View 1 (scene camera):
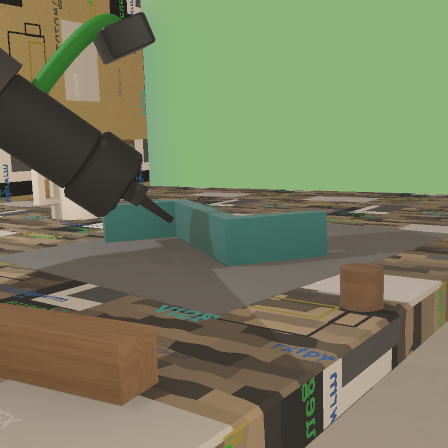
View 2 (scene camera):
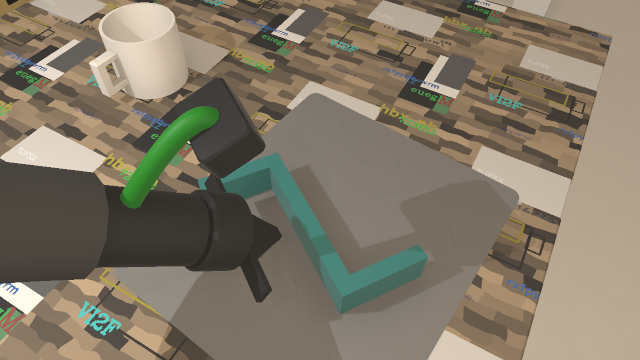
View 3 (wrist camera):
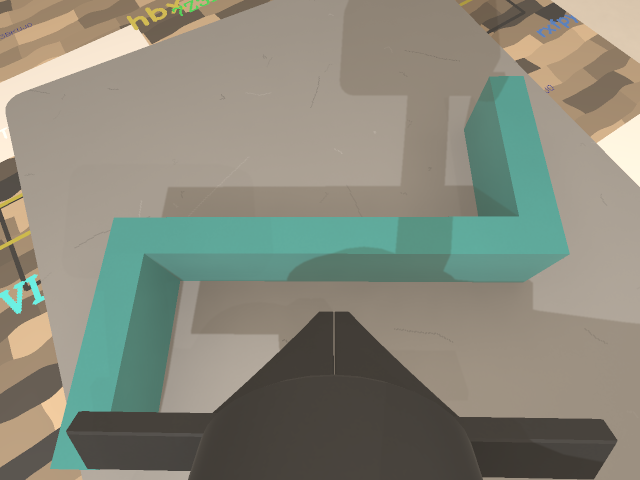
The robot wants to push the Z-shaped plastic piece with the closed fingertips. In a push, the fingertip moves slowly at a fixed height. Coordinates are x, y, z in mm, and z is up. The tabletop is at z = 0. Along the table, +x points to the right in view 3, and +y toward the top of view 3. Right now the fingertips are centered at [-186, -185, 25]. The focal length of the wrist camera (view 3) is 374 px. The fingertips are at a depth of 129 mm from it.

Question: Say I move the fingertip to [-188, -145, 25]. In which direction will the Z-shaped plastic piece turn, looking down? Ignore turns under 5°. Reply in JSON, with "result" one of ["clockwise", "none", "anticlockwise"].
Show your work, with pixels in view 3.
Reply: The push goes from [333, 316] to [326, 211].
In view 3, it goes mostly up.
The center of mass is at [332, 252]. Projected to the push's height, it's at [332, 243].
The push's line passes through the center of mass.
Pushing up, through the center of mass, slides it with almost no turn.
Answer: {"result": "none"}

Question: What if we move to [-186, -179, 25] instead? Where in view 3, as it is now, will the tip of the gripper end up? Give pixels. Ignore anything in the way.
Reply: [333, 297]

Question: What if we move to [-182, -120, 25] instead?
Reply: [341, 157]

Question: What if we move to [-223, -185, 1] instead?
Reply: [244, 329]

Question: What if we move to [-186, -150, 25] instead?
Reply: [332, 224]

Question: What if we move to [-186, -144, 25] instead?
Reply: [332, 209]

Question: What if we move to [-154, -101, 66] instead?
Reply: [426, 36]
